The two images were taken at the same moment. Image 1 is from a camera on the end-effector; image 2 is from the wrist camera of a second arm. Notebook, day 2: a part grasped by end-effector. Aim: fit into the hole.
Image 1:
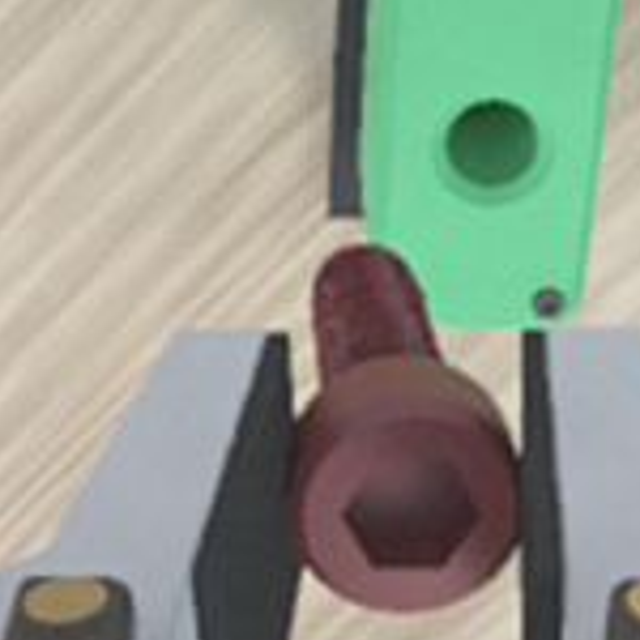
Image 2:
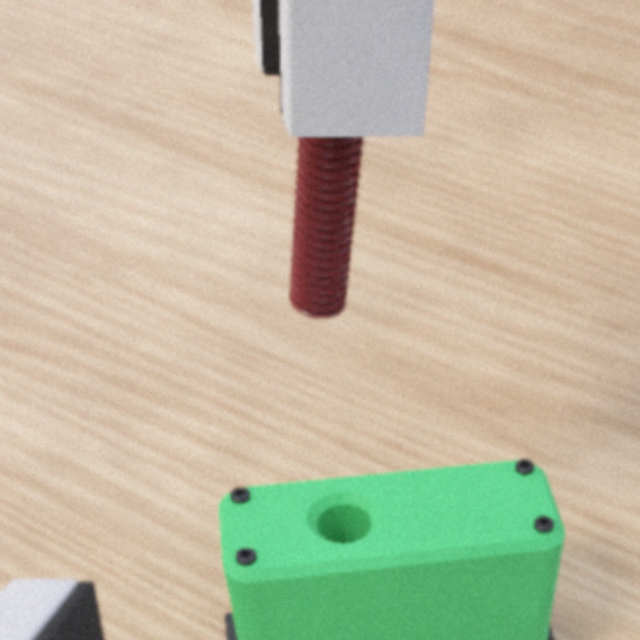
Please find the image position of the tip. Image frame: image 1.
(364, 293)
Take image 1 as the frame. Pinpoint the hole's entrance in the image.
(493, 149)
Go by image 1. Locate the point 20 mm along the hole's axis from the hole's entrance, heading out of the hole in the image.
(511, 207)
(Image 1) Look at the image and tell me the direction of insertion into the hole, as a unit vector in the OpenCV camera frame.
[-0.10, -0.57, 0.82]
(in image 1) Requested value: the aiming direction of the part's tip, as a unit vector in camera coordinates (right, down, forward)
[-0.14, -0.44, 0.88]
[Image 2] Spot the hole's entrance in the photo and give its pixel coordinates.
(343, 517)
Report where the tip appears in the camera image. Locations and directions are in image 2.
(317, 303)
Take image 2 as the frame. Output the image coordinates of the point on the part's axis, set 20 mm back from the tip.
(325, 209)
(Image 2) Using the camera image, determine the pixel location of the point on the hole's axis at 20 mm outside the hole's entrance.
(339, 448)
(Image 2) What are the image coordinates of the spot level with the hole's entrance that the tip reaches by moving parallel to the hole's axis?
(330, 463)
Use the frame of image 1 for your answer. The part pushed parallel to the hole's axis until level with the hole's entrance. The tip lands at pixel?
(355, 151)
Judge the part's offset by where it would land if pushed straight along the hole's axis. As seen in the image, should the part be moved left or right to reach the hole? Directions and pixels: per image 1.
Right
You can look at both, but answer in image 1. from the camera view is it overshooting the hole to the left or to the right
to the left
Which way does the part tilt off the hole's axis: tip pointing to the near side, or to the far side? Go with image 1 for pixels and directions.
Far side
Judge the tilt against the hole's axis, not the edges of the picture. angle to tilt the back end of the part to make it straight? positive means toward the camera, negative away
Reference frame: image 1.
-7.6°
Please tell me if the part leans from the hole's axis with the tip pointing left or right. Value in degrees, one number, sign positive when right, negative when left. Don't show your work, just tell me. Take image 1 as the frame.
-3.5
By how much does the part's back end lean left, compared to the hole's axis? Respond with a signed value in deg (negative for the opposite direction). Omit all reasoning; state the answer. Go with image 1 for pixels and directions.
-3.5
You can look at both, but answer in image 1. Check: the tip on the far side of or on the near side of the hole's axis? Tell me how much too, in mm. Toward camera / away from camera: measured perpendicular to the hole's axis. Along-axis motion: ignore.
3.2 mm to the near side
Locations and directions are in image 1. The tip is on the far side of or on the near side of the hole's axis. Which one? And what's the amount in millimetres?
3.2 mm to the near side
